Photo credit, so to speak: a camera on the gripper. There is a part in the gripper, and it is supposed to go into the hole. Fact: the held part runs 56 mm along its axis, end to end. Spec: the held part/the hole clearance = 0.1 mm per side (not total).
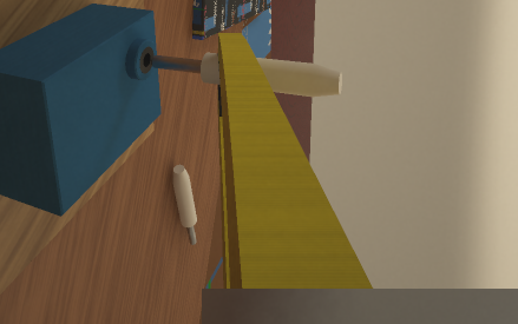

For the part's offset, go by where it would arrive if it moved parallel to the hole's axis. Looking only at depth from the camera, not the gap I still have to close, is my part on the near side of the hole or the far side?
It's on the far side.
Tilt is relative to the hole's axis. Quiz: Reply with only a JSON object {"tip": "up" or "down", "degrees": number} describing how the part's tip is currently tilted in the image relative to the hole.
{"tip": "down", "degrees": 3}
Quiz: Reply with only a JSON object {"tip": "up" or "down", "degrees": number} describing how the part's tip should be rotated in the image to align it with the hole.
{"tip": "up", "degrees": 3}
